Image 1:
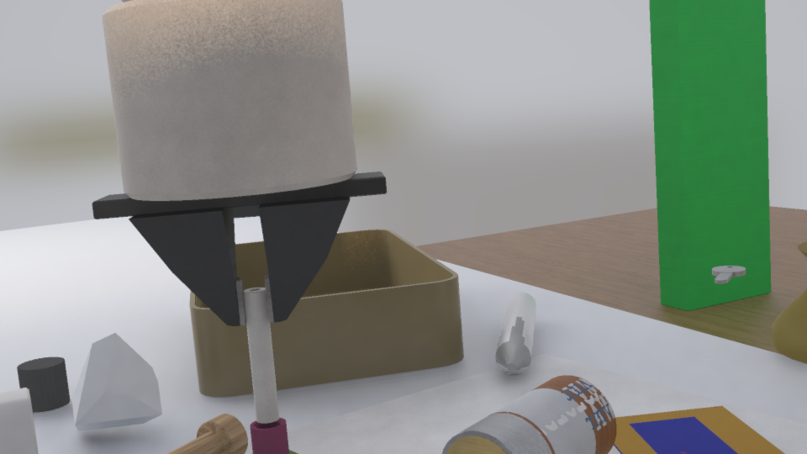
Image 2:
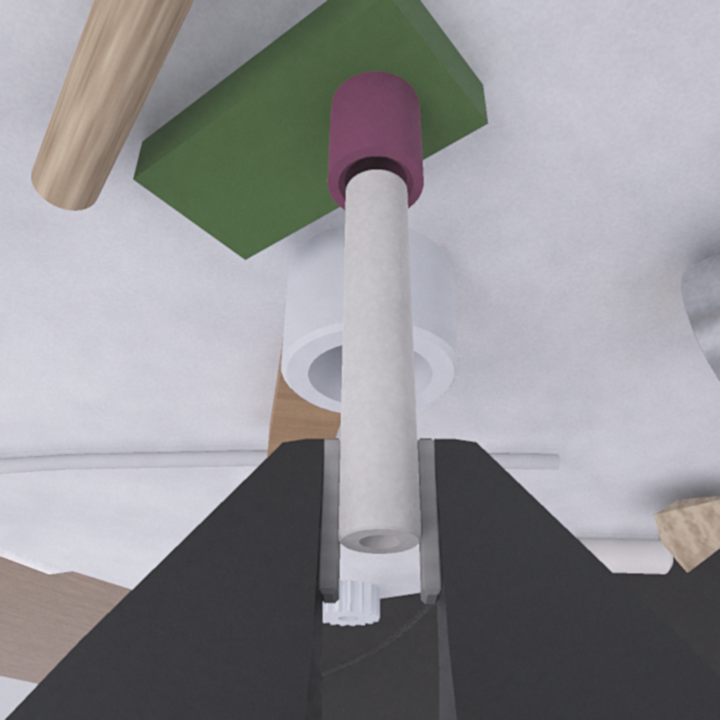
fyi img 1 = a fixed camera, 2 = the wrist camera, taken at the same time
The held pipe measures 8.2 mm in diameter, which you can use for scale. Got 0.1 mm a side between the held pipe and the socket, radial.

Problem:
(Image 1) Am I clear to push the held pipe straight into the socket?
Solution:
Yes. It's lined up and straight, so guide it straight in.
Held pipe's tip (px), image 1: (267, 419)
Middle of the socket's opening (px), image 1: (268, 423)
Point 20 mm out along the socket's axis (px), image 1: (262, 369)
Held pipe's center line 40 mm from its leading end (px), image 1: (256, 310)
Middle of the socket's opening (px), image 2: (375, 184)
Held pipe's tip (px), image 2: (376, 192)
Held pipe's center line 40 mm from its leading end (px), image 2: (379, 471)
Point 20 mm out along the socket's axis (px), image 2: (376, 304)
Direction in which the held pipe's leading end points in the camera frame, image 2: [0.01, -0.85, 0.53]
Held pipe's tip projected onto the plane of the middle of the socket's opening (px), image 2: (376, 184)
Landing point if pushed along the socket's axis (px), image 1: (268, 423)
